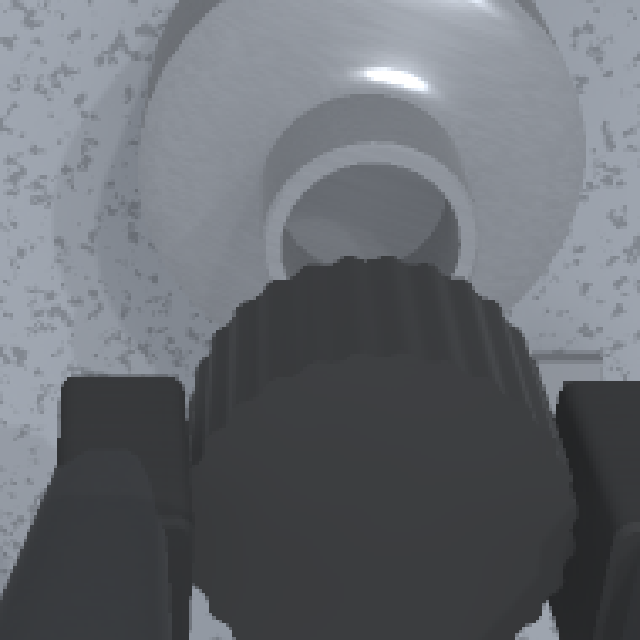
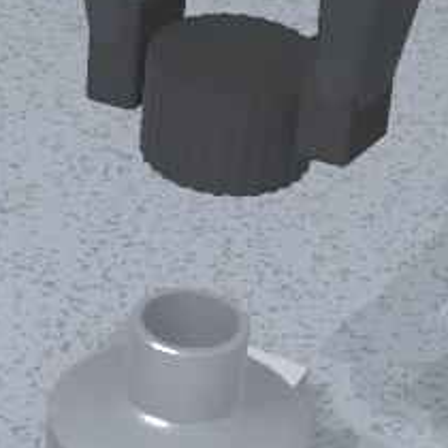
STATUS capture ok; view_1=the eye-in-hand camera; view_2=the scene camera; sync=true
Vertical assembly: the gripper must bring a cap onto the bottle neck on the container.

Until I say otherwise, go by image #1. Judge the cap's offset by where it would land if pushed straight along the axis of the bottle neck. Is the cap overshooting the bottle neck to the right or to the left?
left
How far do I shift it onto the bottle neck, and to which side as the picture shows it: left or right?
3 mm to the right
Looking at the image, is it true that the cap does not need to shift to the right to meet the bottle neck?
No
